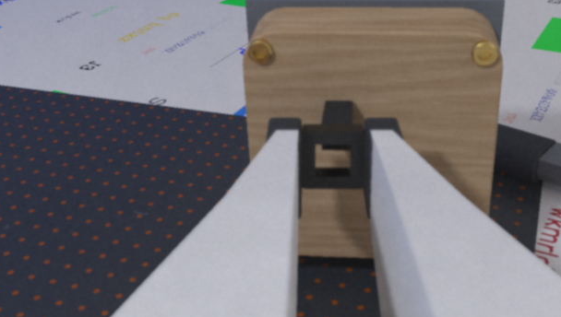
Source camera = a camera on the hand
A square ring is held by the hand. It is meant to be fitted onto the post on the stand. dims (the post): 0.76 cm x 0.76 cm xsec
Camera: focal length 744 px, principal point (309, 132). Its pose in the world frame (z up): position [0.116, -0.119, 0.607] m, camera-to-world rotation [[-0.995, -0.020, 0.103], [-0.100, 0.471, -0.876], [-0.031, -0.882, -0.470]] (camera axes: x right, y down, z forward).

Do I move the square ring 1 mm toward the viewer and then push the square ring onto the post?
No. Tilt the square ring's back end 5° to the left and 8° away from the viewer, pivoting on its leading end. Then make that move, and guide it straight on.

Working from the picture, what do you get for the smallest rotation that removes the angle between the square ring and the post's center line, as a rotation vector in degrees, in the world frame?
[-7, 0, -6]

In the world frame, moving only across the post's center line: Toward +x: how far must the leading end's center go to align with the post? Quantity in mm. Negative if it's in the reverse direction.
0

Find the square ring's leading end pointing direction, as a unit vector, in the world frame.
[0.10, -0.99, -0.12]

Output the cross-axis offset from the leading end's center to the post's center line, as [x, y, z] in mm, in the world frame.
[-0.4, 0.0, 1.0]
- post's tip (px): (335, 139)
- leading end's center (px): (332, 151)
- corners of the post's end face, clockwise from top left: (324, 129), (346, 130), (346, 149), (324, 148)
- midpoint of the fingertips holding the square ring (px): (332, 154)
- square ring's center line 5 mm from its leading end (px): (333, 159)
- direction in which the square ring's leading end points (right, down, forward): [0.00, -0.36, 0.93]
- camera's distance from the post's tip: 19.4 cm
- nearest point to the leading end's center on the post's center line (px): (334, 148)
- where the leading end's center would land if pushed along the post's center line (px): (333, 142)
